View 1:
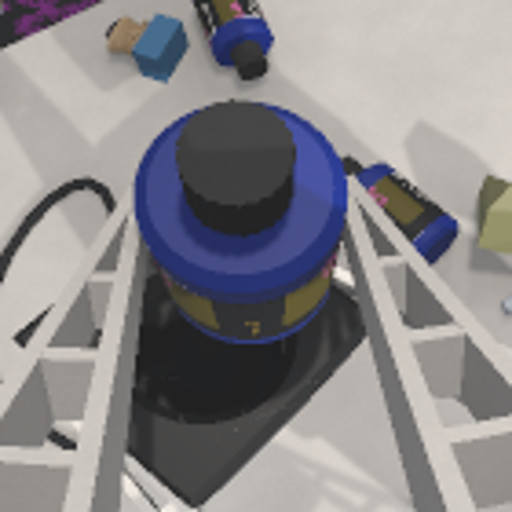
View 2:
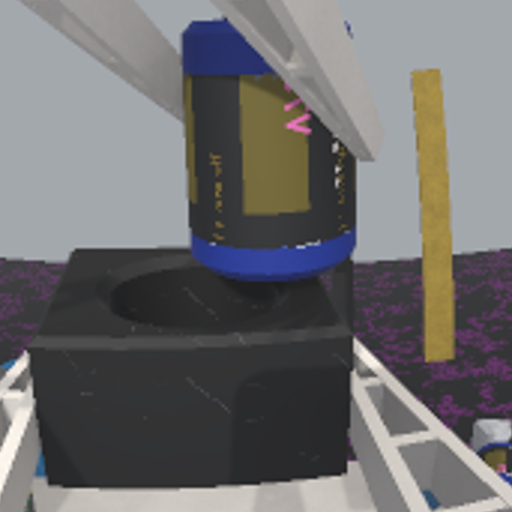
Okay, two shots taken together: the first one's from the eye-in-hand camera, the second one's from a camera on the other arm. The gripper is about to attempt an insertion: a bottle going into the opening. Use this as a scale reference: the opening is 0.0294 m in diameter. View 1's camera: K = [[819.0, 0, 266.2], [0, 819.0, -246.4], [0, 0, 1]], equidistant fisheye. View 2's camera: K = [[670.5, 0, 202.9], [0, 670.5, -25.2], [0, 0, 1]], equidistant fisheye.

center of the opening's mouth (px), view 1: (199, 334)
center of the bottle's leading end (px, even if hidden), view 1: (249, 269)
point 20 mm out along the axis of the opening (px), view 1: (190, 310)
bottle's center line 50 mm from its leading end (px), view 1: (236, 161)
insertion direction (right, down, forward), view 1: [0.00, 0.79, 0.62]
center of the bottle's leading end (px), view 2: (273, 256)
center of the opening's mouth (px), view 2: (192, 286)
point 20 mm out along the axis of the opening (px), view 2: (188, 175)
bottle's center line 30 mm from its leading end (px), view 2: (268, 85)
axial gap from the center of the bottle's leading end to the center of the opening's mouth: 4.4 mm
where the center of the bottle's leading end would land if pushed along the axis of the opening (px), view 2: (274, 279)
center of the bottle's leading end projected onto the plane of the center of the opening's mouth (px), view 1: (249, 276)
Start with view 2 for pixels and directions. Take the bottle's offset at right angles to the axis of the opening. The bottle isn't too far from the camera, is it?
Yes, it is.
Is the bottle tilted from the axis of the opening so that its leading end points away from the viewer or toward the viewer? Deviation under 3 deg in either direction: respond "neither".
neither
